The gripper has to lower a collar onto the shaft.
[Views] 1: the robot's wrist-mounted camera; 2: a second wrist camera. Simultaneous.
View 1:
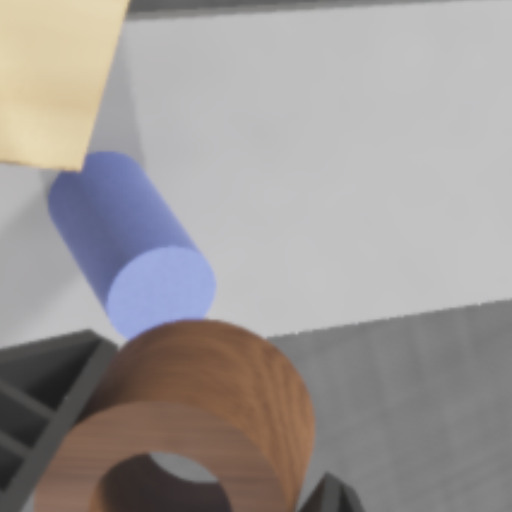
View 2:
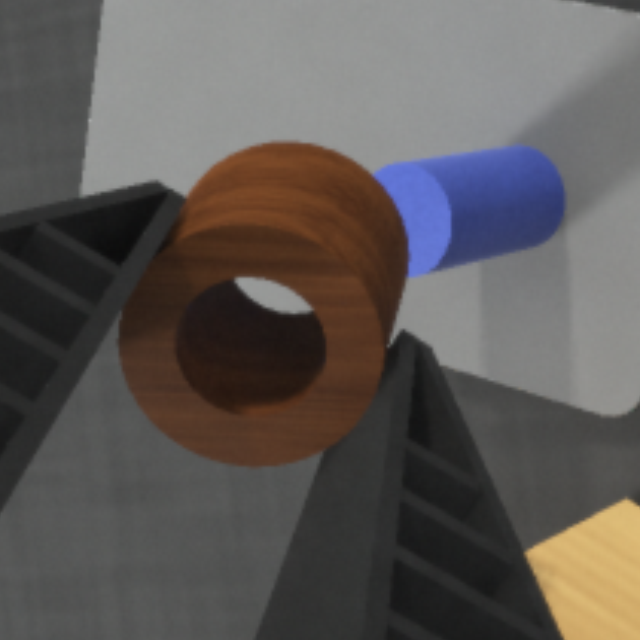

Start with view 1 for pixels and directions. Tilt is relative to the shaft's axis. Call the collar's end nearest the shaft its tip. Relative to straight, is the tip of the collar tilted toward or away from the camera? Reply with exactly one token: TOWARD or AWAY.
AWAY

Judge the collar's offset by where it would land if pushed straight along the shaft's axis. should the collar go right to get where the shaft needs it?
yes

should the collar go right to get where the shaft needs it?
yes

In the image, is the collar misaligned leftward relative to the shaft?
Yes

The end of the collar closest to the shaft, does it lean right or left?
It leans right.

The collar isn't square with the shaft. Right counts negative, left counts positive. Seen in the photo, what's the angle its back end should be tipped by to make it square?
-20°

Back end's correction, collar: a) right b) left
a

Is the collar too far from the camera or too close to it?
Too close to the camera, by 1.2 mm.

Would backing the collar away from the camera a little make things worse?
No
